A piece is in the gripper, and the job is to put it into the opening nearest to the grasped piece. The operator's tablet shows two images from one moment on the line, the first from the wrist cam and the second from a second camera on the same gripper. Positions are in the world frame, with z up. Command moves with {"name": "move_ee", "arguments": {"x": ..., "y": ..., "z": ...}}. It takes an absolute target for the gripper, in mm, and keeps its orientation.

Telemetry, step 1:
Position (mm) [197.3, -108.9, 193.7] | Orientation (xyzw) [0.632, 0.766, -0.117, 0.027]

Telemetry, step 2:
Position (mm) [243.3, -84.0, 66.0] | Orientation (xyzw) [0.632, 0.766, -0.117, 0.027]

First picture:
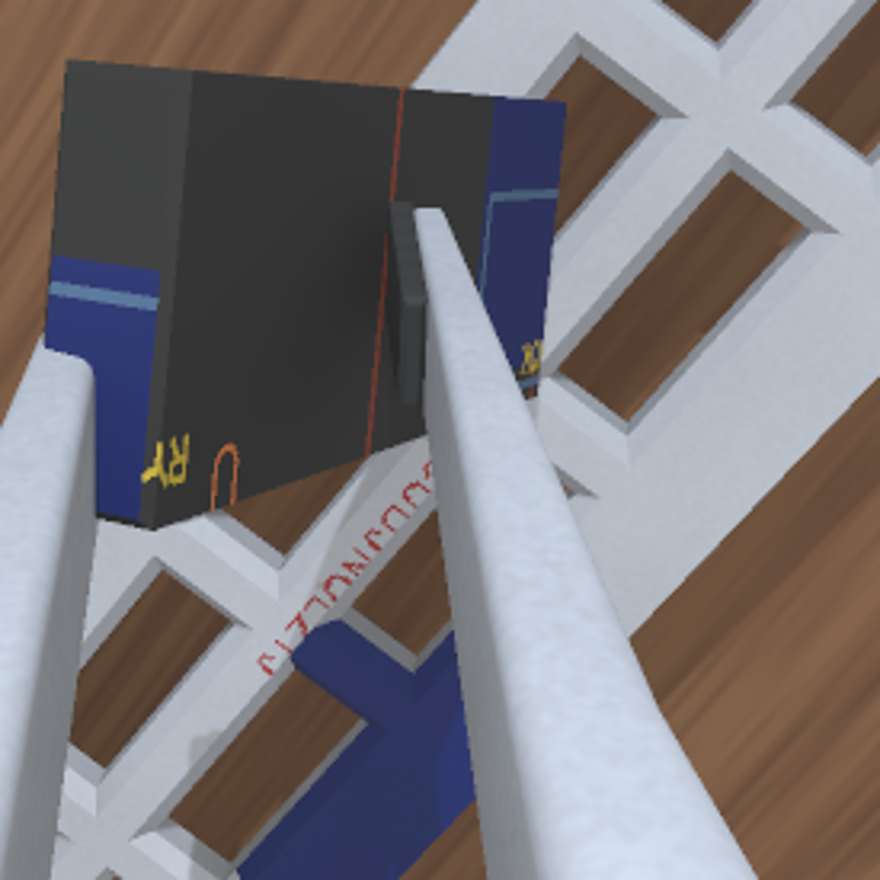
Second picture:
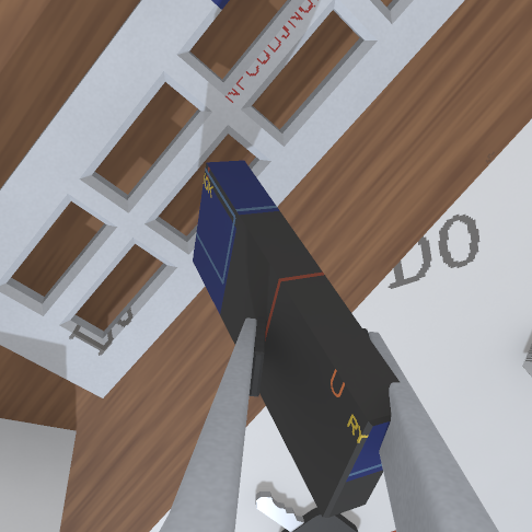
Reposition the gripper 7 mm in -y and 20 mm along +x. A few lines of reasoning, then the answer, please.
Now at [243.3, -84.0, 66.0]
Move by [20.0, -7.0, 0.0]
x: 243.3 + 20.0 = 263.3
y: -84.0 - 7.0 = -91.0
z: 66.0 + 0.0 = 66.0
=> {"name": "move_ee", "arguments": {"x": 263.3, "y": -91.0, "z": 66.0}}
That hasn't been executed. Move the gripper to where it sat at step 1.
{"name": "move_ee", "arguments": {"x": 197.3, "y": -108.9, "z": 193.7}}
